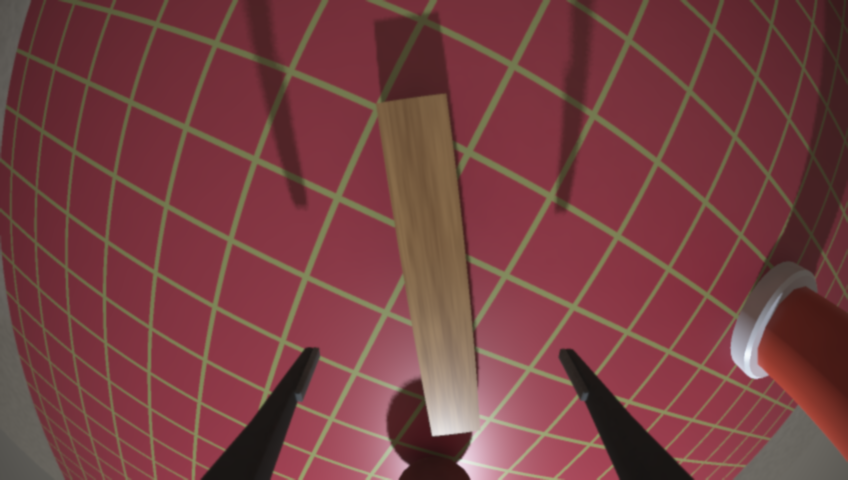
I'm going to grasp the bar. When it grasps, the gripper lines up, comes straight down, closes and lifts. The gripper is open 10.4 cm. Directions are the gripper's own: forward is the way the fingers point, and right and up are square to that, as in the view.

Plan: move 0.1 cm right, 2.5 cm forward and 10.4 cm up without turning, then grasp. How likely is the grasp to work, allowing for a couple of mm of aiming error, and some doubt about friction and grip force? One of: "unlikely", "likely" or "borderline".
borderline

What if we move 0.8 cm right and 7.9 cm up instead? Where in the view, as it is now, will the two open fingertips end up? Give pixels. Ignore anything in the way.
(324, 163) and (607, 173)

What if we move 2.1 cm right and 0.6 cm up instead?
(366, 342) and (602, 338)
